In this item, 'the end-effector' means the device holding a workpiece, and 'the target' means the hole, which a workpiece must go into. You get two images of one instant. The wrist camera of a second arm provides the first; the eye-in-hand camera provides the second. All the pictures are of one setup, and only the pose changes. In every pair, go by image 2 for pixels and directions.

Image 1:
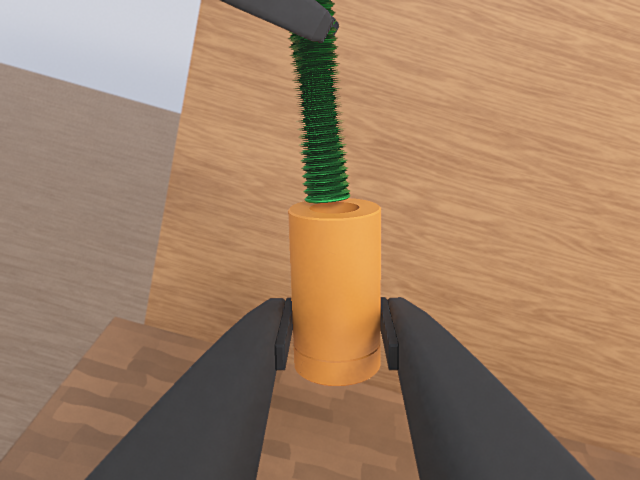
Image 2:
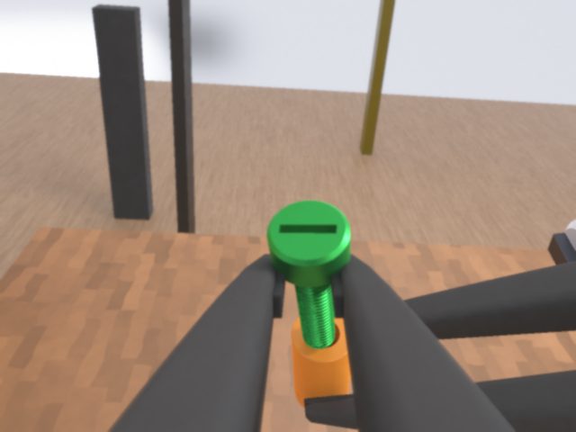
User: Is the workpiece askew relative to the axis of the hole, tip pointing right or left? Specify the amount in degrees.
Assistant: right, 3°
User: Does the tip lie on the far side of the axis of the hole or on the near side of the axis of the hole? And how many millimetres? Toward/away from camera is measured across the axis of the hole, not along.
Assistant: near side, 2 mm
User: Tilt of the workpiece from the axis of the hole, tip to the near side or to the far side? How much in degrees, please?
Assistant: far side, 4°
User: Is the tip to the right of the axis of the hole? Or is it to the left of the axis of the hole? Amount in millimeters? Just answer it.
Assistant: left, 2 mm
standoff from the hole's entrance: 2 mm

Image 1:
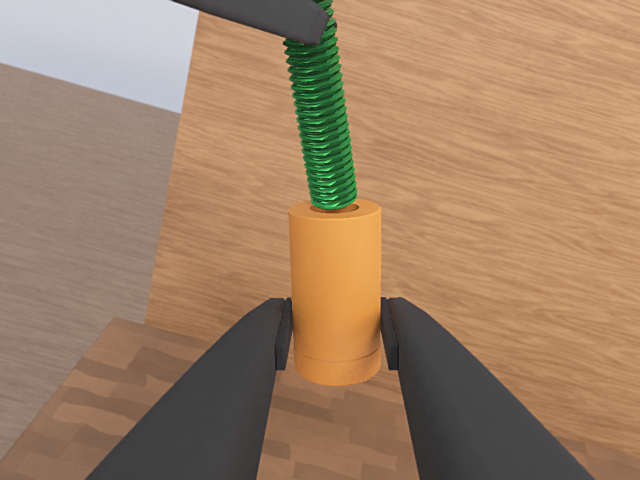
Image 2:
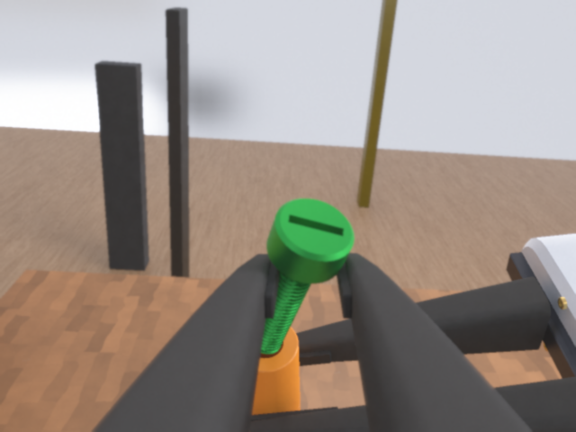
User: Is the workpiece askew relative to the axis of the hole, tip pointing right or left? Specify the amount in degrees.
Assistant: left, 16°
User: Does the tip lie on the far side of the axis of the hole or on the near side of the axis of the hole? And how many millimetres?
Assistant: 0 mm
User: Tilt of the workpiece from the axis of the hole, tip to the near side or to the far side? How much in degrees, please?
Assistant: far side, 8°
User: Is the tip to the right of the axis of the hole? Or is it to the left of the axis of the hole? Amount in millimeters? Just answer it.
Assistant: 0 mm
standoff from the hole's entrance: 2 mm
